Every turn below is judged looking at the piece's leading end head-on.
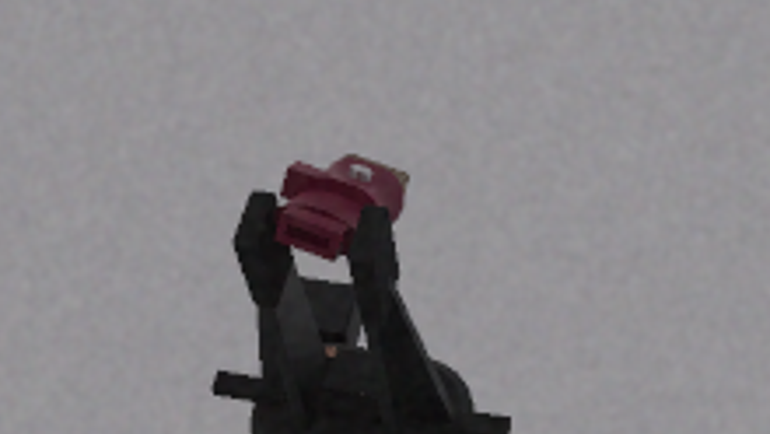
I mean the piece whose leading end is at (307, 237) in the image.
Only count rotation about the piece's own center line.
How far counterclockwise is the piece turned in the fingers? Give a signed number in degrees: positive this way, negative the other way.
-12.6
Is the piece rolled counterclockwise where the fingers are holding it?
No
